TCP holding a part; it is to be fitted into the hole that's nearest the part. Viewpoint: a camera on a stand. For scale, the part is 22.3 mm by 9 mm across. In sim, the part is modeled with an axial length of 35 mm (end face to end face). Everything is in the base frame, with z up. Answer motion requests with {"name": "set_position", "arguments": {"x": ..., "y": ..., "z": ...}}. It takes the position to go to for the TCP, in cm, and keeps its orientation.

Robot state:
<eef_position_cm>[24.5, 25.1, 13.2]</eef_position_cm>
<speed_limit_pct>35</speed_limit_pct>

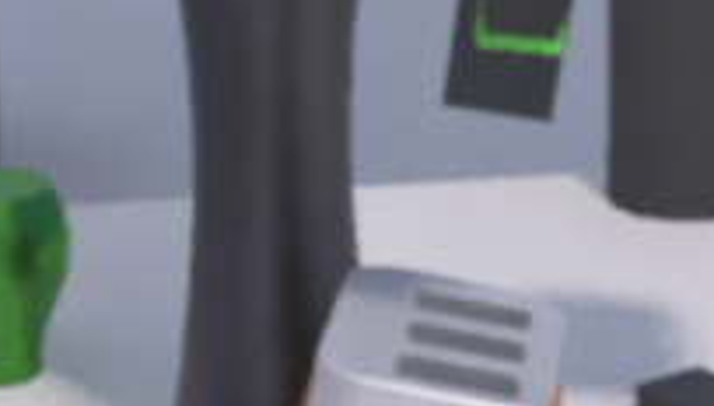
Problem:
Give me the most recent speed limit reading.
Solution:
35%
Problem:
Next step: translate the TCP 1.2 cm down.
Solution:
{"name": "set_position", "arguments": {"x": 24.5, "y": 25.1, "z": 12.0}}
